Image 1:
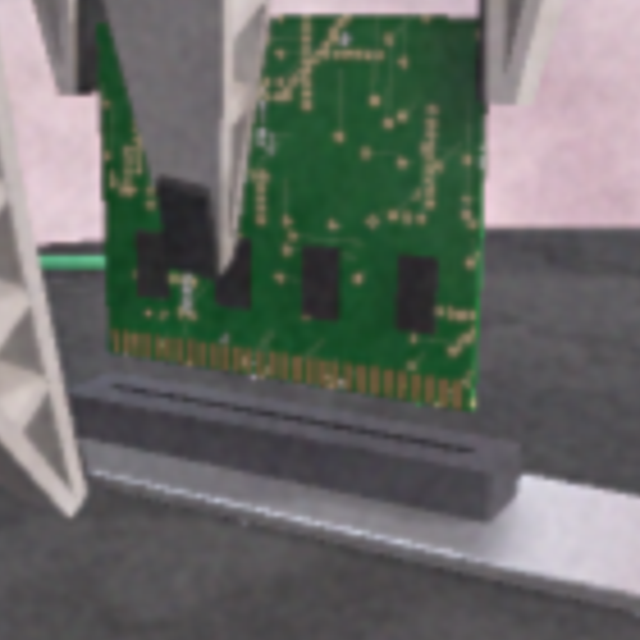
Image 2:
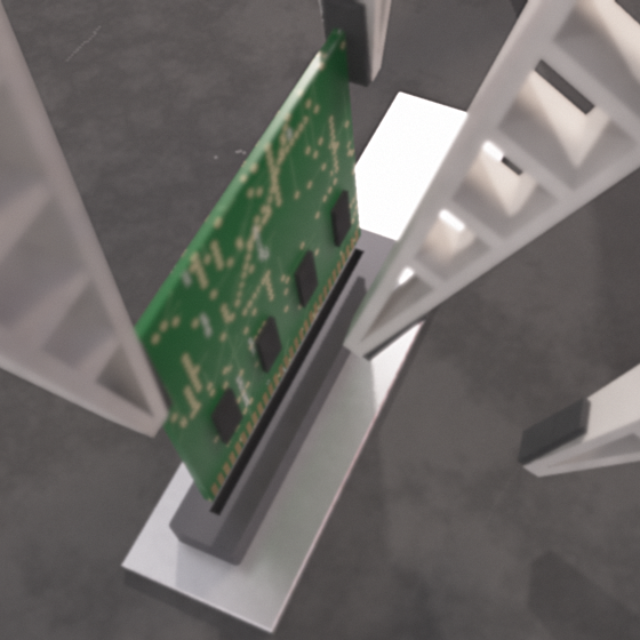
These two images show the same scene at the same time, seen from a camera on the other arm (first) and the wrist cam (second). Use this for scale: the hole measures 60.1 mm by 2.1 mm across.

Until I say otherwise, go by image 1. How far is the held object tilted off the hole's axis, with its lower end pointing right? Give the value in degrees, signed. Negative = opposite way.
0
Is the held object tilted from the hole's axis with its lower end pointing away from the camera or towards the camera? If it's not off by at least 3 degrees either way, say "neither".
neither
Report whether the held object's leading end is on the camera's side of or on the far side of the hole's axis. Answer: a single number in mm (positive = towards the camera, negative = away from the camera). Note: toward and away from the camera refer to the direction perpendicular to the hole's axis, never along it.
-0.1
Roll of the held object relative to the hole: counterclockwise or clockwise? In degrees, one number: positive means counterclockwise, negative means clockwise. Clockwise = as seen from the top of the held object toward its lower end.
0
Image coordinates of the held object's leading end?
[276, 378]
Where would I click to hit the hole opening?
[276, 415]
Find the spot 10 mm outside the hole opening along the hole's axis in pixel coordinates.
[275, 348]
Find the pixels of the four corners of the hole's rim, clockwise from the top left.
[110, 388], [118, 384], [471, 448], [465, 453]
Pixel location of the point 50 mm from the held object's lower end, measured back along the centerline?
[275, 21]
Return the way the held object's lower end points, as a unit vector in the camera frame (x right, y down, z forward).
[-0.01, 0.92, 0.39]
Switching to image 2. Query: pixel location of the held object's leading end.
[289, 356]
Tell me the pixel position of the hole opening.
[293, 370]
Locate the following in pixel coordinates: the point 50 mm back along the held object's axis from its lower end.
[245, 175]
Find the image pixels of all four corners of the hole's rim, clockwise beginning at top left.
[354, 249], [363, 253], [221, 513], [210, 508]
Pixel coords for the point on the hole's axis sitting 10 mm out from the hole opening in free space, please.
[286, 344]
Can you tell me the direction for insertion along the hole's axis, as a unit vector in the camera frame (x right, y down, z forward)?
[0.00, 0.51, 0.86]
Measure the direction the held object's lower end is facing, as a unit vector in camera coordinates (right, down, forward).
[0.00, 0.51, 0.86]
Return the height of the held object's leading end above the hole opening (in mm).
5.5 mm
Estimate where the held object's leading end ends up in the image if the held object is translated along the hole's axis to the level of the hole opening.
[292, 370]
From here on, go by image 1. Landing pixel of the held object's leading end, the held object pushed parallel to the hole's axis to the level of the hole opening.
[276, 415]
